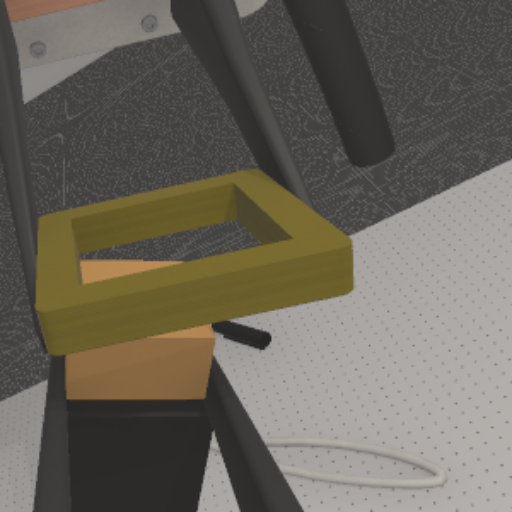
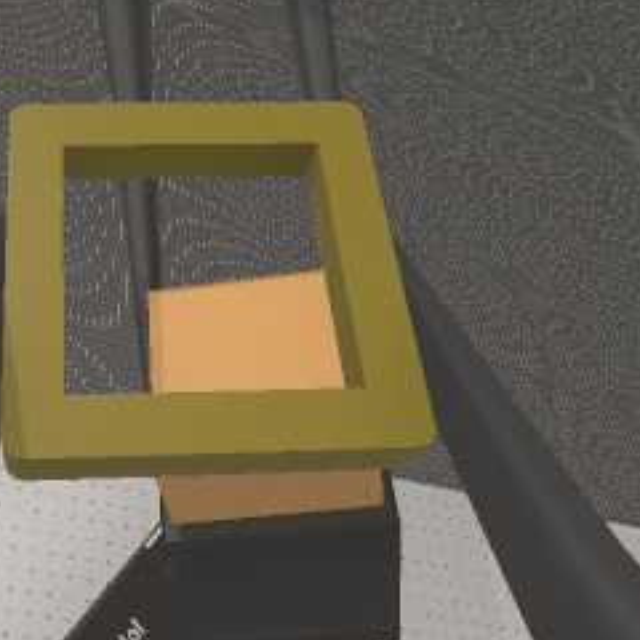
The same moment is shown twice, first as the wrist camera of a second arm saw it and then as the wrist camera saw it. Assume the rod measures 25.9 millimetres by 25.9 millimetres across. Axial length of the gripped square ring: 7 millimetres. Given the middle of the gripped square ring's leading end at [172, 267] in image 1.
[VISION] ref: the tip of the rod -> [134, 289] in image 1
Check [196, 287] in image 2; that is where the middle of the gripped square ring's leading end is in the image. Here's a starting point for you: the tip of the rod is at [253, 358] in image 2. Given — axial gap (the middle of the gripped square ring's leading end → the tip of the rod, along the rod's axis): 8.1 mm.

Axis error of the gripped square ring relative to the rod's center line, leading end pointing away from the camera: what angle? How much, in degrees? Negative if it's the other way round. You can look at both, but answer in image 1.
-5

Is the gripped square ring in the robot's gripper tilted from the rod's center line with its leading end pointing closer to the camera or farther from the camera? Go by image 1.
closer

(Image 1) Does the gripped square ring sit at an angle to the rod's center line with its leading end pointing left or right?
right

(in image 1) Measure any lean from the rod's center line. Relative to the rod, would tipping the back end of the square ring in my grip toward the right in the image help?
Yes

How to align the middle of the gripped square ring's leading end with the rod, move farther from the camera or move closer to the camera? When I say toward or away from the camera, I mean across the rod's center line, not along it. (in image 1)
farther

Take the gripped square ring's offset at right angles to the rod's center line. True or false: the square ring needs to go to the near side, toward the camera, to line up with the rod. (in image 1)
False

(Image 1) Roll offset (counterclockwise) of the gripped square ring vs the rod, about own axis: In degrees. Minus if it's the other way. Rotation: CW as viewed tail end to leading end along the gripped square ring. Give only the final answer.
1

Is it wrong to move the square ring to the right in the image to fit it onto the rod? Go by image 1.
Yes

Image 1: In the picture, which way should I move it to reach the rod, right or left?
left

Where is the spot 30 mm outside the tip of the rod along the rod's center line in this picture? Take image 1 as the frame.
[148, 132]

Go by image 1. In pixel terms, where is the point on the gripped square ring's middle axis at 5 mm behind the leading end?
[168, 240]

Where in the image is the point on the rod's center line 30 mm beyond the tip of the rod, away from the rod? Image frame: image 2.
[223, 204]

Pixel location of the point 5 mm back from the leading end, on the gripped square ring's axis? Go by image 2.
[200, 267]

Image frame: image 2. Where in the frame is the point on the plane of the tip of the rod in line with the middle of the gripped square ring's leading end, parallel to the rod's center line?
[204, 323]

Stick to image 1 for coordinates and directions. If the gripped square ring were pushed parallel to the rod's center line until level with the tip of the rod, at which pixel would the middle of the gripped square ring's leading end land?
[167, 305]
